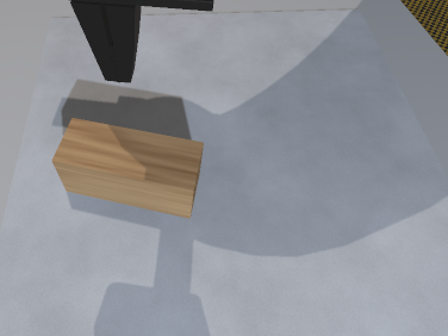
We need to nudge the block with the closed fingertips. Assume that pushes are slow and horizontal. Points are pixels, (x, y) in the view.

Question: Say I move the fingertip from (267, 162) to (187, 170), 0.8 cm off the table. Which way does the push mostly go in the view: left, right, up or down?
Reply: left

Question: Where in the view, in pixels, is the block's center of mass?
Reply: (131, 168)

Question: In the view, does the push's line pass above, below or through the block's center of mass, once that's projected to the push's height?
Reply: Through it

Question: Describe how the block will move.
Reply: It slides along with almost no turn.
